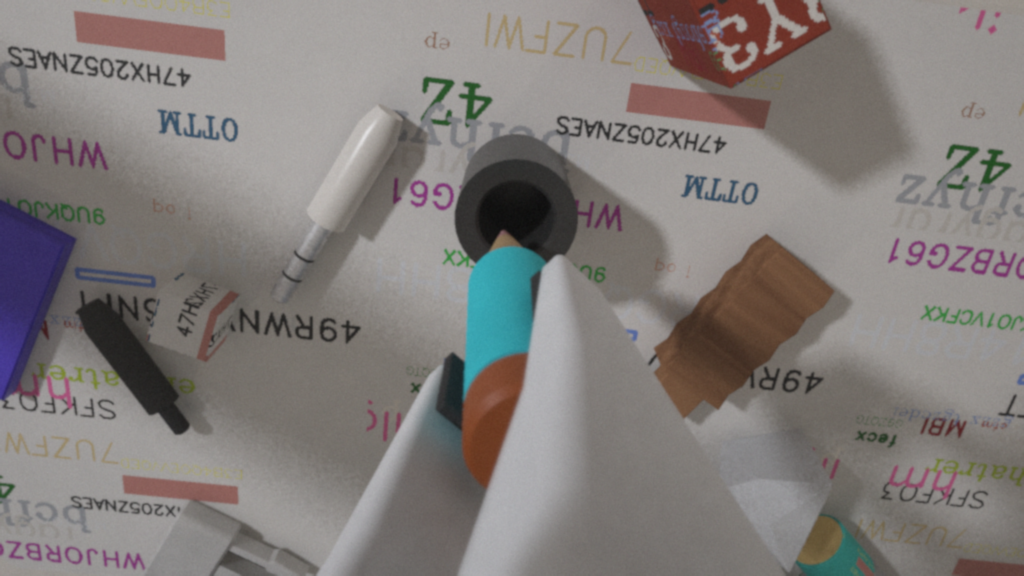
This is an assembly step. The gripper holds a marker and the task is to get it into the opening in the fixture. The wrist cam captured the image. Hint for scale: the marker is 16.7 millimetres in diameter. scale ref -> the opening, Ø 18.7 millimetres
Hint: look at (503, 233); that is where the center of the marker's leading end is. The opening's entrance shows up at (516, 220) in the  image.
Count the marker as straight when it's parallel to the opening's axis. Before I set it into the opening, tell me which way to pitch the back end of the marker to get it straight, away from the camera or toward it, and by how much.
Away from the camera by 2°
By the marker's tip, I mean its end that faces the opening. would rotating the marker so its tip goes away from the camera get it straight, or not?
no
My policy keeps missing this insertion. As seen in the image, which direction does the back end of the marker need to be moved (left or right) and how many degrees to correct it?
Left, 3 degrees
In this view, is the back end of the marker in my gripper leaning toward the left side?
No
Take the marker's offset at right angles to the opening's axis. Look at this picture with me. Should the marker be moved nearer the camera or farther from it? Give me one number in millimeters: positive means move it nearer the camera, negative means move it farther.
+3 mm
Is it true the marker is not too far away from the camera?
No
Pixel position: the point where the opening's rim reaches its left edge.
(478, 220)
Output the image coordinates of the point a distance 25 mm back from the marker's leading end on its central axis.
(508, 264)
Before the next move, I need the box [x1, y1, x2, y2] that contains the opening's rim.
[478, 183, 554, 256]
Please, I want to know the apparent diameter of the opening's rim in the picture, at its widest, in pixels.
76
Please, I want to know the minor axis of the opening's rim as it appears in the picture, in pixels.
73
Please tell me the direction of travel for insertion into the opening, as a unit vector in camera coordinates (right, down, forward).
[0.00, -0.38, 0.93]
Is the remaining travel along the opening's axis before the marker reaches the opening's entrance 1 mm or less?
Yes
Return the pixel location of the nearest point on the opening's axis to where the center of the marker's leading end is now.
(516, 220)
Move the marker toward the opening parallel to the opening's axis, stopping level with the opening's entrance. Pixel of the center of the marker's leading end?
(503, 233)
